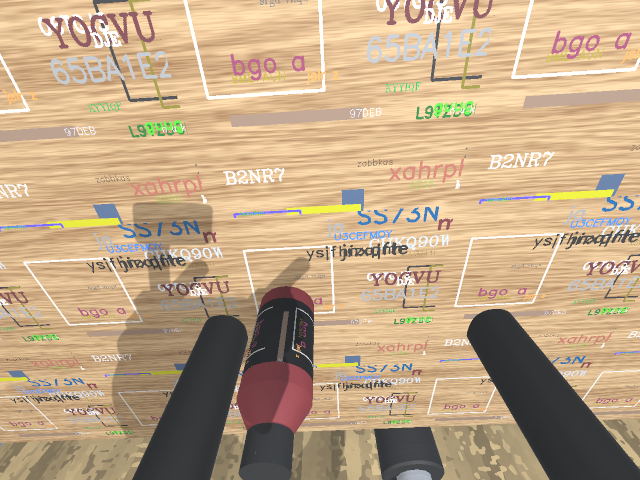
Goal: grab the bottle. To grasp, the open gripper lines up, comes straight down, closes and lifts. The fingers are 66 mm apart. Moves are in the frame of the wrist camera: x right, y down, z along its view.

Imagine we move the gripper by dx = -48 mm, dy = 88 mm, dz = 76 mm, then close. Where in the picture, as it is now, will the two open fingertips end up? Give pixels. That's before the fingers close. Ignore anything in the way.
[198, 439] and [312, 437]

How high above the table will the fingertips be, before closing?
110 mm

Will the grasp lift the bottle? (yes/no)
yes

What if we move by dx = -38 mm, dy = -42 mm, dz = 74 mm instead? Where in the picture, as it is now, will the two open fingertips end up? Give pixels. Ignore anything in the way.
[215, 213] and [331, 210]

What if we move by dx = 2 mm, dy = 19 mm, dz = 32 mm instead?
[272, 350] and [431, 347]
